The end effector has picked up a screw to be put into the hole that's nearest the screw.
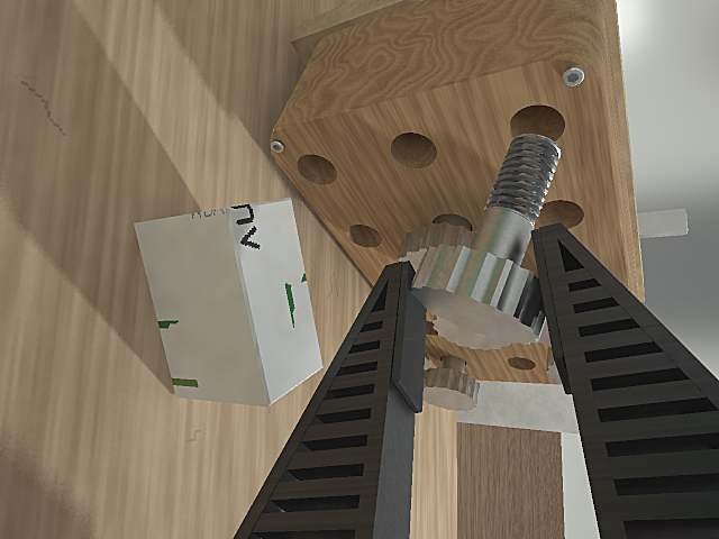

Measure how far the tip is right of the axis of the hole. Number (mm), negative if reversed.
0.4
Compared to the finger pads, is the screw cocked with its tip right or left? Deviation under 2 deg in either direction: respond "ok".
right
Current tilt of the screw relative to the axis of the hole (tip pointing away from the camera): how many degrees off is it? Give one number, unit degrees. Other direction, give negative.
-14
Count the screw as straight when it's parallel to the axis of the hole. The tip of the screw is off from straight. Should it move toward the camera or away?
away
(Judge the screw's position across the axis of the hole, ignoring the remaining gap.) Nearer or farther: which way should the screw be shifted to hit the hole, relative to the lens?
Farther
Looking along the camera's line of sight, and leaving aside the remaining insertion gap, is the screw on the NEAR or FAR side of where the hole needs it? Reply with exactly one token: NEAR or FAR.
NEAR
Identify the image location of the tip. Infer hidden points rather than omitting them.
(536, 148)
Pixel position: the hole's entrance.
(536, 127)
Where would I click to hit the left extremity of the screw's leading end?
(511, 142)
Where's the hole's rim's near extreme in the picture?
(538, 104)
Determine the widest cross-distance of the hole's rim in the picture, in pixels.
56 px
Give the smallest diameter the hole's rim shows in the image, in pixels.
42 px
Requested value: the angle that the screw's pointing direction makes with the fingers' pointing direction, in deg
33 deg
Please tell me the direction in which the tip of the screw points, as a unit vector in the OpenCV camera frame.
[0.40, -0.89, 0.24]
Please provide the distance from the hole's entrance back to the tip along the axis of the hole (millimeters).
8.6 mm
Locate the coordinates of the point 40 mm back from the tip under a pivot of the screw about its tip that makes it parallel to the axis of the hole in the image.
(521, 291)
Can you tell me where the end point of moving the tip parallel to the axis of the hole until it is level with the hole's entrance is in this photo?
(538, 123)
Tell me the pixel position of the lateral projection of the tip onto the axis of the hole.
(533, 151)
